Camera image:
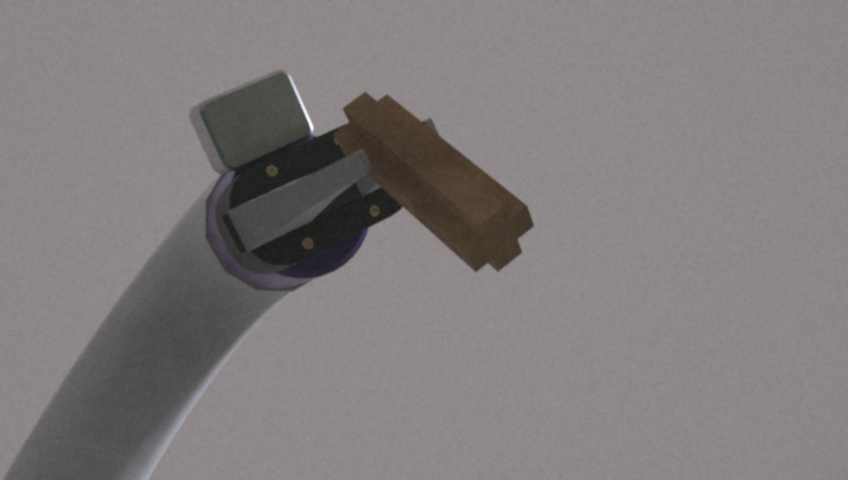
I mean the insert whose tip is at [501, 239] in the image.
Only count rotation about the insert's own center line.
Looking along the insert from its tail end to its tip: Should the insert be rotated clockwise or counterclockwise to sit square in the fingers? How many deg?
Counterclockwise, 15.1°

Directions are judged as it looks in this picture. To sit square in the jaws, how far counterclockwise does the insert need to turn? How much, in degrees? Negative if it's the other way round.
-15.1

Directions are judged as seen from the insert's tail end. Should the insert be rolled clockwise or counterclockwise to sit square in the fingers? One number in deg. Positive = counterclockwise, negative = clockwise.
15.1

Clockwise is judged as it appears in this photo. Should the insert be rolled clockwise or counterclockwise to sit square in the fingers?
Clockwise
